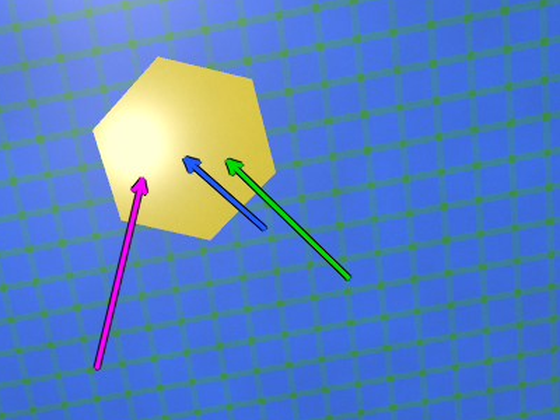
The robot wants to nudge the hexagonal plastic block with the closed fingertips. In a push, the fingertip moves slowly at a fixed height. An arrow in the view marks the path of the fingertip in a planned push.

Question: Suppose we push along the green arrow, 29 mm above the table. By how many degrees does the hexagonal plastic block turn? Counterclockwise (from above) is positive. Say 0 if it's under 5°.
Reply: 6
